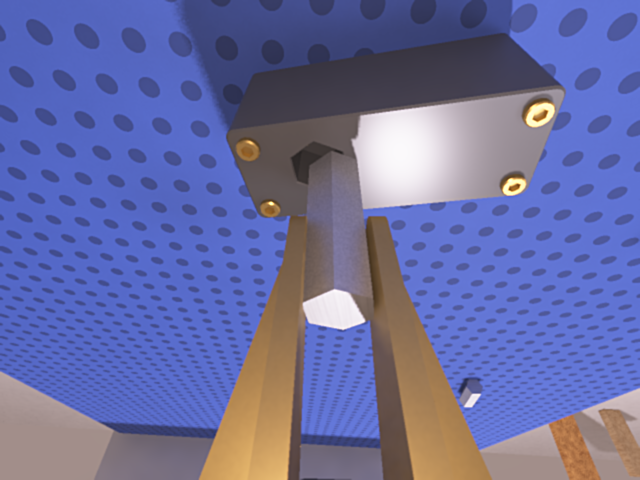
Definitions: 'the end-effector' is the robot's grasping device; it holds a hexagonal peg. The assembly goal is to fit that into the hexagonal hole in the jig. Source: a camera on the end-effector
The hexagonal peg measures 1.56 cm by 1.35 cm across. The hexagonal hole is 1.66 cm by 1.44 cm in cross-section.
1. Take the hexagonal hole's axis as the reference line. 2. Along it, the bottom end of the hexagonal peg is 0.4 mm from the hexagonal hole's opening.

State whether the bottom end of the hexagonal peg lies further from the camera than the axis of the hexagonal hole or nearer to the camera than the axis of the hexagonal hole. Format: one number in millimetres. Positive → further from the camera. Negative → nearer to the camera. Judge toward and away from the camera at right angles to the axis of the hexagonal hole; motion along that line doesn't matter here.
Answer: 1.6
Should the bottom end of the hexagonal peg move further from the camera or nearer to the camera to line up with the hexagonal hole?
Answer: nearer
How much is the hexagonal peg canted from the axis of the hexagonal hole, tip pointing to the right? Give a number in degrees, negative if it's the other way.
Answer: -2
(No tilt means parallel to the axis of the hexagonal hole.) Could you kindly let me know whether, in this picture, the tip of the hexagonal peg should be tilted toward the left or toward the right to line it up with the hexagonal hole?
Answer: The tip should be tilted toward the right.
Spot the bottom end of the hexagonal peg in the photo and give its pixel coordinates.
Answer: (334, 174)
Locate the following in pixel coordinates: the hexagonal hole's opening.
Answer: (318, 167)
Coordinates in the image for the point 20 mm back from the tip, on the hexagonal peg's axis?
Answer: (336, 223)
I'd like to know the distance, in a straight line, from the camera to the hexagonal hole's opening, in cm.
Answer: 9.4 cm
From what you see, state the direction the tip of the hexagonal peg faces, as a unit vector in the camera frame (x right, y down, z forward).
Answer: [0.01, -0.74, 0.67]
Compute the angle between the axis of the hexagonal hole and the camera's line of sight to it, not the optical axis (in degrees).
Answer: 36
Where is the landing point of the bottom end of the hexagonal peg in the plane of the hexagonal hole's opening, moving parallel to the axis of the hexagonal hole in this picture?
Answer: (334, 173)
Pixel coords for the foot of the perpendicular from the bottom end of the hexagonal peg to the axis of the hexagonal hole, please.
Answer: (318, 168)
